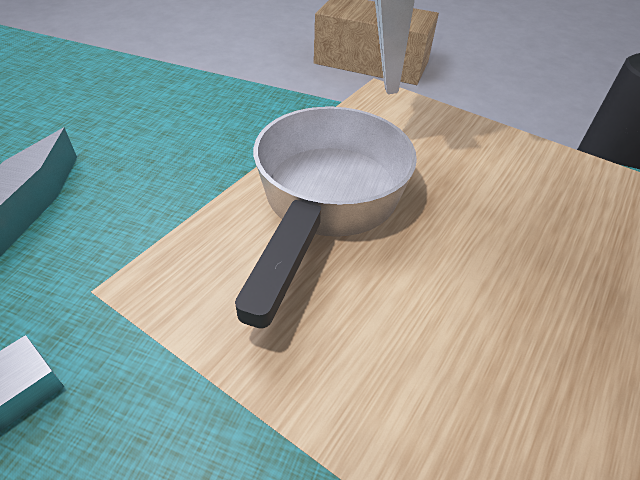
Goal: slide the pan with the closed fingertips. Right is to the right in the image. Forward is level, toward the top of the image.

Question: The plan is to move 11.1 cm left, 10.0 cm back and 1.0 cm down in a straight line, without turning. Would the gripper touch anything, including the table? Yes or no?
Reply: No
